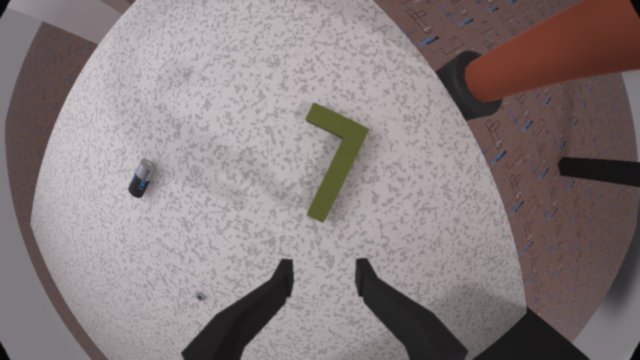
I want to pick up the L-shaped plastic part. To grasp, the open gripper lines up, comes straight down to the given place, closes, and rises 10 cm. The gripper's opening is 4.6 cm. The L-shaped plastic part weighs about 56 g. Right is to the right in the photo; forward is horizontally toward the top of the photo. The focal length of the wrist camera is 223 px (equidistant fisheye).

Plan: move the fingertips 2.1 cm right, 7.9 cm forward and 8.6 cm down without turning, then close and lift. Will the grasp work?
Yes

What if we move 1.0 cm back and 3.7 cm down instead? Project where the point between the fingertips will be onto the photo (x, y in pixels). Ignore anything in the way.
[324, 261]

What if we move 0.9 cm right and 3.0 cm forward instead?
[337, 233]

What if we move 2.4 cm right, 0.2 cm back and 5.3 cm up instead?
[367, 317]

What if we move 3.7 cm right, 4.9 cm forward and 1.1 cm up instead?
[381, 211]
